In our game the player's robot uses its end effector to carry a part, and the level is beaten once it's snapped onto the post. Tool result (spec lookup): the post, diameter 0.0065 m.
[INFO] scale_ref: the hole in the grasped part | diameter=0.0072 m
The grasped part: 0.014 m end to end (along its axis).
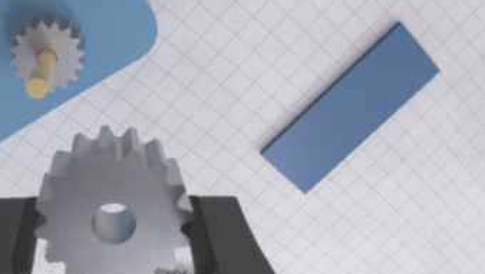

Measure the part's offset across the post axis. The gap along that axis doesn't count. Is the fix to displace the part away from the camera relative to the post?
Yes
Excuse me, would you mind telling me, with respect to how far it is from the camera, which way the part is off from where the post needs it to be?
Too near the camera
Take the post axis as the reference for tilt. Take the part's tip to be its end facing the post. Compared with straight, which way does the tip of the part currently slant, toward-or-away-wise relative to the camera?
Away from the camera
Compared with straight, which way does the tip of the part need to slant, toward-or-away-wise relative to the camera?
Toward the camera
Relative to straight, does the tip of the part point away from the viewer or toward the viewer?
away
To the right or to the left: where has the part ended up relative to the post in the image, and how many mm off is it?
To the right, 21 mm
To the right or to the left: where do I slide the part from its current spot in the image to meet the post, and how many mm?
To the left, 21 mm
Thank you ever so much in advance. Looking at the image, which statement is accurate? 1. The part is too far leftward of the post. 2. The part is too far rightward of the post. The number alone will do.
2
